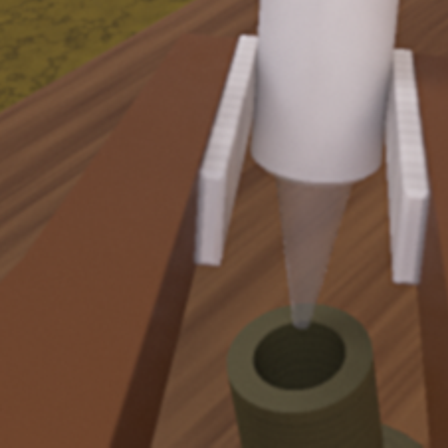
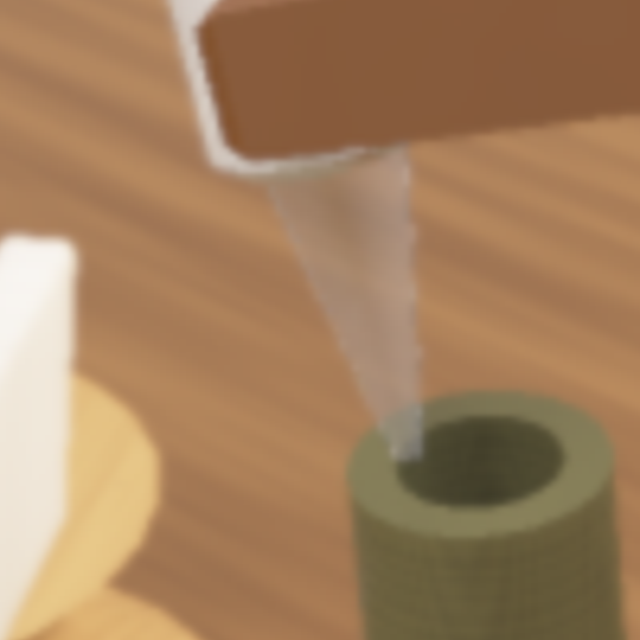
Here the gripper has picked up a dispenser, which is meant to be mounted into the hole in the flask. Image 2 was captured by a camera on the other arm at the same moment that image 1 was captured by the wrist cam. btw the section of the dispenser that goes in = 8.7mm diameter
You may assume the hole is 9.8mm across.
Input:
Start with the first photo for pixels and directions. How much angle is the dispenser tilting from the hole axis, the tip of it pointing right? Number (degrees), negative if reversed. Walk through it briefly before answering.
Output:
Tip at (301, 323)
30 mm back along its center line: (324, 62)
If it were straight, that would be at (266, 86)
The difference has a component of 62.0 px right
At about 10.16 px/mm, that's 62.0 / 10.16 = 6.1 mm
Its top leans asin(6.1 / 30) = 12° that way, so its tip points left
Answer: -12

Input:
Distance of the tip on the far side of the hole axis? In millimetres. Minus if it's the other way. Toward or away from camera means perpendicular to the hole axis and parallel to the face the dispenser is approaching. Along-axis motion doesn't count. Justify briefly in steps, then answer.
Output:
The first photo: tip at (301, 323), hole at (299, 354)
The second photo: tip at (408, 454), hole at (480, 461)
Let g be the gap along the axis, d the offset away from the first photo's camera, and s the offset to the right in the first photo
s ≈ 0.7 mm
In the first photo it looks 3.1 mm out along the axis: 0.72 g + 0.69 d = 3.1
In the second photo it looks -4.1 mm across the axis (right is positive): -1.0 d + 0.02 s = -4.1
Solving: g = 0.4 mm, d = 4.1 mm
Answer: 4.1

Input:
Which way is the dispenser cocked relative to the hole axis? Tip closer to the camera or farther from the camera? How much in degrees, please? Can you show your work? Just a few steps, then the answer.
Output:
If it were straight, the dispenser would be seen about 47° from end-on
It's seen about 57° from end-on
Its top leans 57 - 47 = 10° farther from the camera, so its tip points closer to the camera
Answer: closer, 10°
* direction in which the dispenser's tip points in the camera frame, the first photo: [-0.07, 0.96, 0.28]
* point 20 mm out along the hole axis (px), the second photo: (454, 157)
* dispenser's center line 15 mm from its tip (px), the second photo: (348, 212)
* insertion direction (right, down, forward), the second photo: [0.05, 0.89, 0.46]
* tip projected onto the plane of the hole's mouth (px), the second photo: (409, 460)
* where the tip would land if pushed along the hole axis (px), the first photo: (301, 326)
